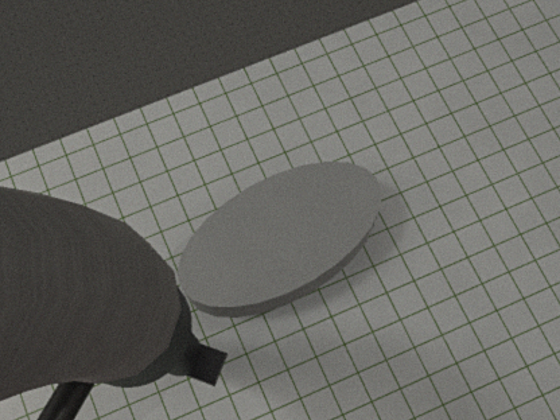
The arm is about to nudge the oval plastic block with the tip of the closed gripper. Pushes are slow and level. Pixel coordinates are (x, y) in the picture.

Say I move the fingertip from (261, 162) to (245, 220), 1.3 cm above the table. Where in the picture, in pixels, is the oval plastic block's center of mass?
(281, 239)

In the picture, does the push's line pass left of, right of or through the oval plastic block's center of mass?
Left of it

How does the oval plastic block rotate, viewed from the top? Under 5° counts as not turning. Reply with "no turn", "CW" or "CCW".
CCW
